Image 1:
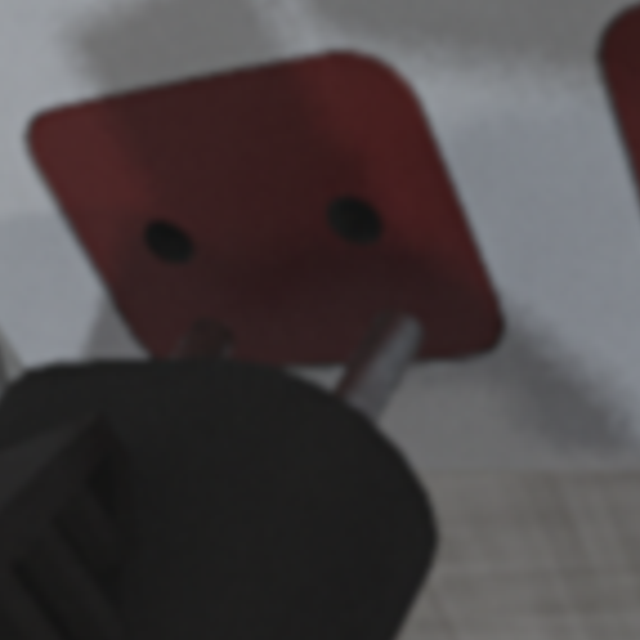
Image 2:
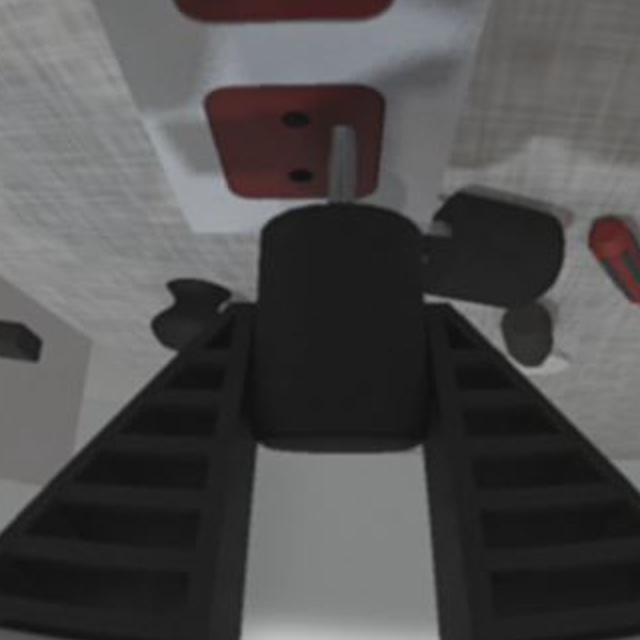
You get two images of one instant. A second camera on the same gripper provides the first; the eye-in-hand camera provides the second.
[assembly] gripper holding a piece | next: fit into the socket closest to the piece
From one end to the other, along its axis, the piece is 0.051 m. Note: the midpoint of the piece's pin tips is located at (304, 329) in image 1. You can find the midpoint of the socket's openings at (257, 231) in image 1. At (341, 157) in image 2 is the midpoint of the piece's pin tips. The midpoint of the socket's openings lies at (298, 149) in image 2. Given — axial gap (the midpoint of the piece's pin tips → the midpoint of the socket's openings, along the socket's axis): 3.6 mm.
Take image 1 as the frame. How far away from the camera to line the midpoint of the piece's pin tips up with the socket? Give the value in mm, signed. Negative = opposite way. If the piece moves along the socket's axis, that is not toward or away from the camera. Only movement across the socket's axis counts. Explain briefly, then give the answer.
Image 1: tip at (304, 329), socket at (257, 231)
Image 2: tip at (341, 157), socket at (298, 149)
Let g be the gap along the axis, d the offset away from image 1's camera, and s the offset to the right in image 1
s ≈ 7.7 mm
In image 1 it looks 4.9 mm out along the axis: 0.71 g + 0.71 d - 0.03 s = 4.9
In image 2 it looks 7.9 mm across the axis (right is positive): 0.74 d + 0.67 s = 7.9
Solving: g = 3.5 mm, d = 3.7 mm
Answer: -3.7
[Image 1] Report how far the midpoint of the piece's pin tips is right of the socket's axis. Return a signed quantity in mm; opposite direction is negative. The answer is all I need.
+7.7
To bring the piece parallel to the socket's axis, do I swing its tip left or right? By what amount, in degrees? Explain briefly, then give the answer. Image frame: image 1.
Tip at (304, 329)
20 mm back along its center line: (199, 493)
If it were straight, that would be at (212, 494)
The difference has a component of 11.3 px left
At about 12.84 px/mm, that's 11.3 / 12.84 = 0.9 mm
Its rear end leans asin(0.9 / 20) = 3° that way, so its tip points right
Answer: Left, 3°
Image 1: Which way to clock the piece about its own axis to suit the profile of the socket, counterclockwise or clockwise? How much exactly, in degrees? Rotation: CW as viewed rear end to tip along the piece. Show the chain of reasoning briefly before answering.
Across its tip, its midline runs from (295, 310) to (313, 347)
Matched to the socket, that would run from (295, 310) to (313, 347)
So it's rolled about 0°
Answer: 0°
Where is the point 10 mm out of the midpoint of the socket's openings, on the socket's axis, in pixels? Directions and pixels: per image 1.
(211, 304)
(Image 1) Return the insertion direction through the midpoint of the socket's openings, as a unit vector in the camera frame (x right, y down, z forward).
[0.44, -0.73, 0.52]
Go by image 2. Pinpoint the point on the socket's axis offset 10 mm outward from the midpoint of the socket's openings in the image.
(296, 195)
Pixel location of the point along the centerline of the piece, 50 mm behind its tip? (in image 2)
(339, 438)
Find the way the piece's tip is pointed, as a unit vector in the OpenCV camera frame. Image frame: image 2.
[0.01, -0.96, 0.30]
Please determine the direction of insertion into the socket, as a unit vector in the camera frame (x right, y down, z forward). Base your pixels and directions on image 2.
[0.00, -0.94, 0.35]
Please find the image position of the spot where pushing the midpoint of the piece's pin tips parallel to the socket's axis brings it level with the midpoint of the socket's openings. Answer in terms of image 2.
(341, 141)
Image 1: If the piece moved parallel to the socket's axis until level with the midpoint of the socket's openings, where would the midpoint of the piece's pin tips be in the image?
(319, 302)
